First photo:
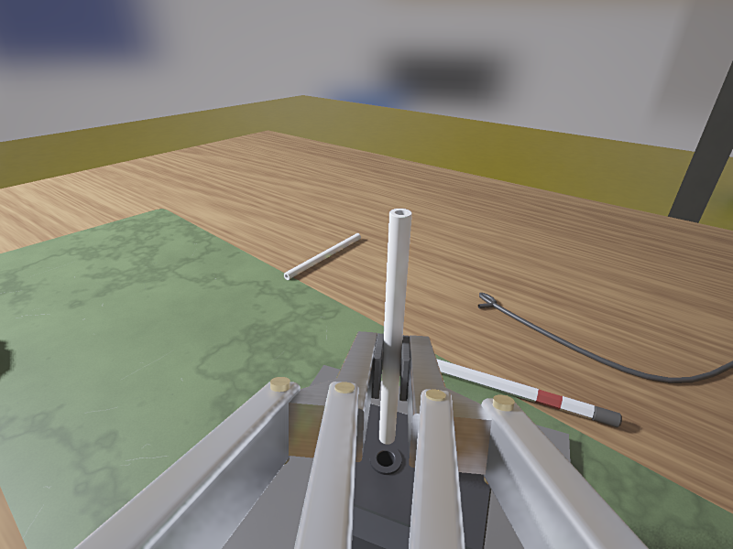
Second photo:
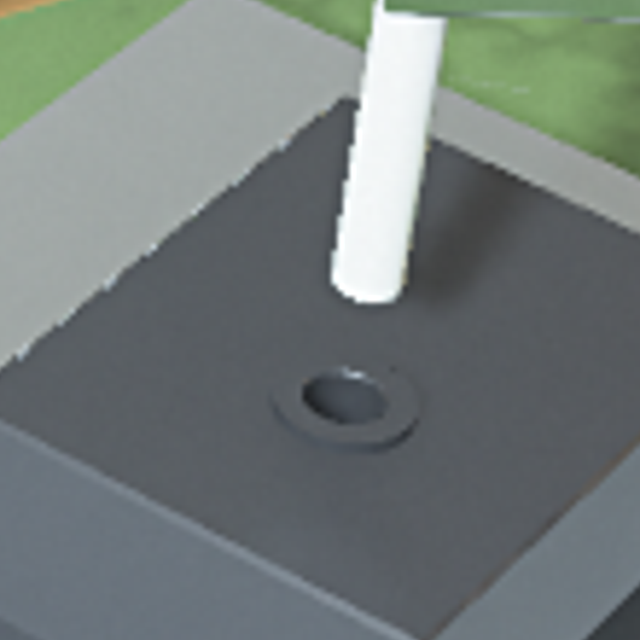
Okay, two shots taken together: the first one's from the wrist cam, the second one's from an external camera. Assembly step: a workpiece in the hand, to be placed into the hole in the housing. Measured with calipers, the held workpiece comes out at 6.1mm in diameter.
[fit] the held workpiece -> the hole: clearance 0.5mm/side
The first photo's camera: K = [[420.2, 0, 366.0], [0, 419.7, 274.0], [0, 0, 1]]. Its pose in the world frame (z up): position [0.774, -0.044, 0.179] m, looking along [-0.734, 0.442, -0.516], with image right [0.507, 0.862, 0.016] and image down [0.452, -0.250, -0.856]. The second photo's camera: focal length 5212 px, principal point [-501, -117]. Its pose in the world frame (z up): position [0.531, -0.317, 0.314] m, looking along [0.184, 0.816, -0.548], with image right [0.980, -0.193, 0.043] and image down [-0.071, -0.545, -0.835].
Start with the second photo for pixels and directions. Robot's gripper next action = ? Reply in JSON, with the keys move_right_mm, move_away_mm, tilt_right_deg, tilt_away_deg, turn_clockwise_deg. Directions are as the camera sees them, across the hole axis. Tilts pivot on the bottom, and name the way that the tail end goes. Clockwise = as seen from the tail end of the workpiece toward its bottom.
{"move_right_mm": -0.2, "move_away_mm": 0.0, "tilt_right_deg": 0, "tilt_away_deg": 0, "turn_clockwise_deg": 0}
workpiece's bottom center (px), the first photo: [387, 437]
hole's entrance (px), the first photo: [385, 458]
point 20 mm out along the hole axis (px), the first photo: [387, 425]
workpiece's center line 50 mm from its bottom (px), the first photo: [393, 337]
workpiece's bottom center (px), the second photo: [367, 279]
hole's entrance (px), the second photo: [345, 397]
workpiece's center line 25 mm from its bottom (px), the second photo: [407, 44]
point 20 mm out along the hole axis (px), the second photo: [375, 215]
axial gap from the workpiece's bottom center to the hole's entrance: 13.1 mm
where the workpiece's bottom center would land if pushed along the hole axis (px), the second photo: [347, 397]
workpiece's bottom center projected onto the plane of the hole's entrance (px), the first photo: [385, 458]
